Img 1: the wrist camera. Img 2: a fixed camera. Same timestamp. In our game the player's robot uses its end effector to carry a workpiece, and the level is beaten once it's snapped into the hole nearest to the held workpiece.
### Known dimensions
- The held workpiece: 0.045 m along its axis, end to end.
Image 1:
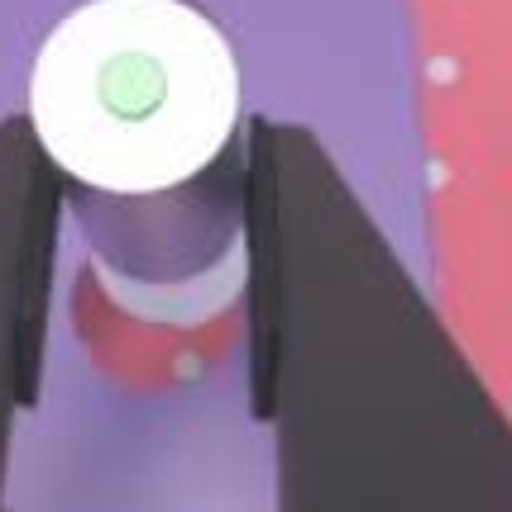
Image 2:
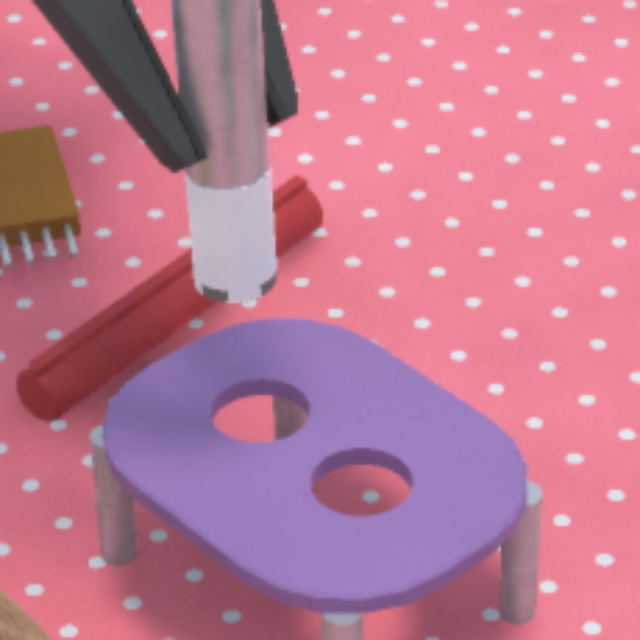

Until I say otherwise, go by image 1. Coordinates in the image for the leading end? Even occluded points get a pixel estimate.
(173, 253)
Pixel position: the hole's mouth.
(155, 305)
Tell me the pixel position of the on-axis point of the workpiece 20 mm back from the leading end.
(158, 190)
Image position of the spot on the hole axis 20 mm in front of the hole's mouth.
(140, 244)
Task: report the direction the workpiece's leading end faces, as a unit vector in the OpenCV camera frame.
[0.14, 0.21, 0.97]
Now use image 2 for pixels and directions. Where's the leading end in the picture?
(236, 281)
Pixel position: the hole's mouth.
(260, 410)
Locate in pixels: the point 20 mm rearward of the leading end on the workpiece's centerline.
(226, 146)
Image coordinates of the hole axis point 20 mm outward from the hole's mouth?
(256, 289)
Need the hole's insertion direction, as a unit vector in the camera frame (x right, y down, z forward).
[-0.02, 0.78, 0.62]
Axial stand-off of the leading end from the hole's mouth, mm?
21.7 mm
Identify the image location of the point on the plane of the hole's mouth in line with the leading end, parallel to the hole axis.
(241, 413)
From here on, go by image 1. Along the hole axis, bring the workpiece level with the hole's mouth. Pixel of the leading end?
(185, 318)
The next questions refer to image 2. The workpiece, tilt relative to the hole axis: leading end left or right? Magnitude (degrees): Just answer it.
1 deg right
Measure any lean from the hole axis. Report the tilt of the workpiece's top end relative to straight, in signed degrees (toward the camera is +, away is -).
-2°
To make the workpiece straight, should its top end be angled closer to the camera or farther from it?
It should be angled closer to the camera.
